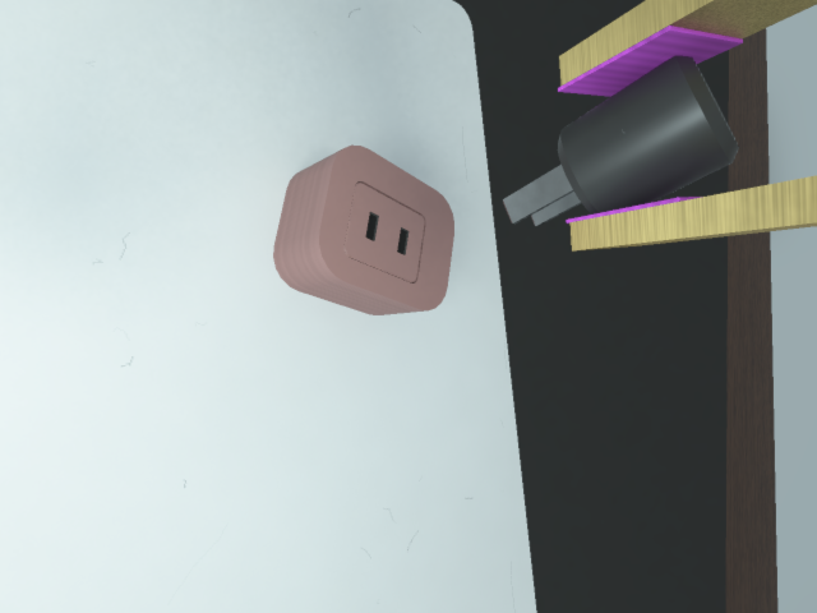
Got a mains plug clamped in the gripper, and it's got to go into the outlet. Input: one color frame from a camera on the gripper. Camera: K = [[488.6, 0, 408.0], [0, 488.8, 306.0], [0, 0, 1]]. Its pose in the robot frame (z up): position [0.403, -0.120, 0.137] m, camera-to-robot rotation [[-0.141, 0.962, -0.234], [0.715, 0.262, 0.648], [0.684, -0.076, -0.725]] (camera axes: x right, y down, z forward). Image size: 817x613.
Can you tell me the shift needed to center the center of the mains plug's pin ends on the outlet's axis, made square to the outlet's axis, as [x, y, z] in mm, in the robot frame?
[-1.6, -5.0, 0.0]

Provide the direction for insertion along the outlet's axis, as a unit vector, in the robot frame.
[0.00, 0.00, -1.00]

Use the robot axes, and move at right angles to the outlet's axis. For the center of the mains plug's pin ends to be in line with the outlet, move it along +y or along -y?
-y

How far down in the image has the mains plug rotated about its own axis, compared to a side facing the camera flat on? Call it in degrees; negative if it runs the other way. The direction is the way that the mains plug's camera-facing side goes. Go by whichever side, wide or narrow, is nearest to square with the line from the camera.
-16

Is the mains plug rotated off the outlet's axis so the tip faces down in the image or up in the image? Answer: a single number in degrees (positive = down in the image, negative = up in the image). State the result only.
15

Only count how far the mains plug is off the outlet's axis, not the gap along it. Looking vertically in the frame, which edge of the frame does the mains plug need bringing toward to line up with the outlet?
The top edge

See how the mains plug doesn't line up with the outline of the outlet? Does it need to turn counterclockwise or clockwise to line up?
clockwise

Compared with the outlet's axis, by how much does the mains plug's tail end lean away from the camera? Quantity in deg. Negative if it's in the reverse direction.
10

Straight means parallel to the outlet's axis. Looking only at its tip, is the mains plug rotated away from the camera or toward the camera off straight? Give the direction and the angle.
Toward the camera, 10°

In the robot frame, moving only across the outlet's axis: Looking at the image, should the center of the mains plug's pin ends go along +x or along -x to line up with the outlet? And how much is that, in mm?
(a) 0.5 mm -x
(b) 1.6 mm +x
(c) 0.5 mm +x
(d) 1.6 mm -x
d

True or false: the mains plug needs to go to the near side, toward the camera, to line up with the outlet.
True

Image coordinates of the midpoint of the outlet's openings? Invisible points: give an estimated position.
(388, 234)

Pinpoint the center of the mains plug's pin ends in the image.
(520, 214)

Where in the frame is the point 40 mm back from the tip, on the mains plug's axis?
(691, 116)

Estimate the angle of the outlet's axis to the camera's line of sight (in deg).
43°

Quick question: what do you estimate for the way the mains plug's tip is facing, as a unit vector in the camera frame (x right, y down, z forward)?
[-0.70, 0.36, 0.61]

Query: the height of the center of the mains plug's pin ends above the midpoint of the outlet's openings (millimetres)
44.5 mm

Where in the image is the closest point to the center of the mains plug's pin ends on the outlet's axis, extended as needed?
(509, 200)

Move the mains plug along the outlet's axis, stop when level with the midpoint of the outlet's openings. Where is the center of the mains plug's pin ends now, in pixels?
(399, 244)

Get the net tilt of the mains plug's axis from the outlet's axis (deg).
18°
